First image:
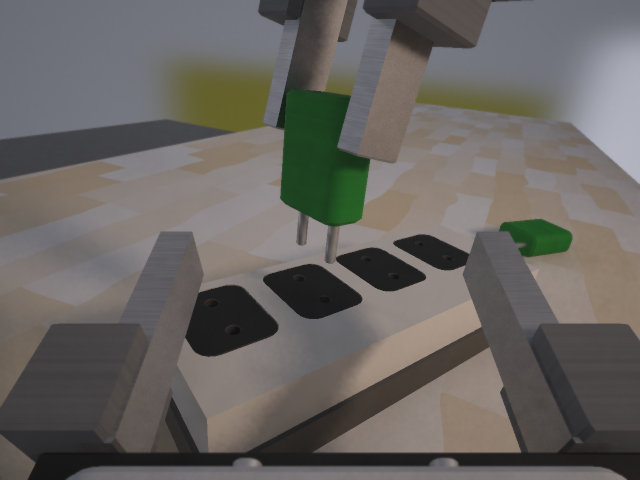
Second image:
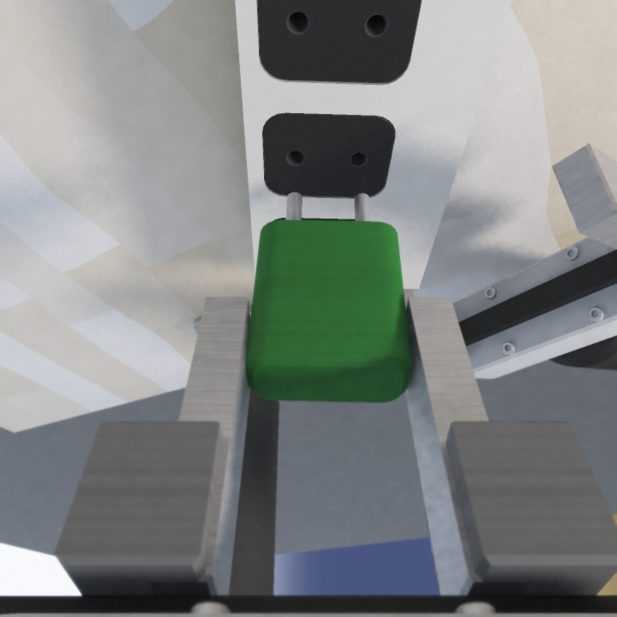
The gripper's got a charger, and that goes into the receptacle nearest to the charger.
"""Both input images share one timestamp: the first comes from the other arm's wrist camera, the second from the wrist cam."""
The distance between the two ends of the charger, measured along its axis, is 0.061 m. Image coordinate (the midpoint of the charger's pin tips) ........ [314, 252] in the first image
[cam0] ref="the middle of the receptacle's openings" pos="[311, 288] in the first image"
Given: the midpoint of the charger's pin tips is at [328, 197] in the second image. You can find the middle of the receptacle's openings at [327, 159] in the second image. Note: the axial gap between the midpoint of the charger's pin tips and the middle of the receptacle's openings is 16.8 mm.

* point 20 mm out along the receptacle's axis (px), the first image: [315, 245]
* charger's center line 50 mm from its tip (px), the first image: [327, 125]
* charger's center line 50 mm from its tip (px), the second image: [327, 343]
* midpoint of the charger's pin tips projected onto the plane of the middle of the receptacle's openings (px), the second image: [327, 159]
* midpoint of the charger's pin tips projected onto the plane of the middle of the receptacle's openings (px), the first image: [311, 288]
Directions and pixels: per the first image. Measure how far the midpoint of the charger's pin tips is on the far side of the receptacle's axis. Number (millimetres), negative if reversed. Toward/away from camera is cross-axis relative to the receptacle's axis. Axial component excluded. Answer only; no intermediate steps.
0.0
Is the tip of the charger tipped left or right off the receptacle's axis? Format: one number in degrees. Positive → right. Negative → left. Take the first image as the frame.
0
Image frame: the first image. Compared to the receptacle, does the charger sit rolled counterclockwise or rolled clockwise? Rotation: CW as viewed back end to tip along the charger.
counterclockwise
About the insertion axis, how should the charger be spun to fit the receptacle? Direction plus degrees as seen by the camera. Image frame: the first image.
CW 2°
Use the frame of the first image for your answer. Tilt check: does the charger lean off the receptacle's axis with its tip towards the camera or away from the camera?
towards
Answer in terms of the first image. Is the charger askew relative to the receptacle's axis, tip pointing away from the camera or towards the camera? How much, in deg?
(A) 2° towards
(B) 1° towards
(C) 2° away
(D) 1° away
A
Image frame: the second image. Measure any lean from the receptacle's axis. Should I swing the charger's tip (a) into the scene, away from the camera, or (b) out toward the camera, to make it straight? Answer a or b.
b
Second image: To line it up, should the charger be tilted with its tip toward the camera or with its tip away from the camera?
Tilt it 2° with its tip toward the camera.
